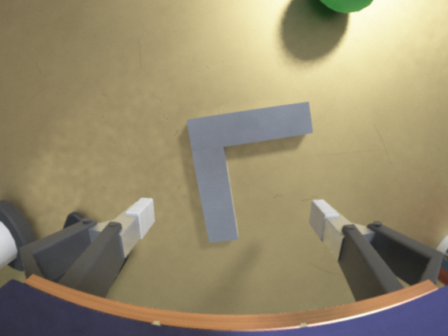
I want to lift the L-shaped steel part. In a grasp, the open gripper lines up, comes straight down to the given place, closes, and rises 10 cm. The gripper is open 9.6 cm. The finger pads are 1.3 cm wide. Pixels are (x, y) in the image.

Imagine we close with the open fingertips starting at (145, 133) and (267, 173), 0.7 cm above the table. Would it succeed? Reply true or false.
true
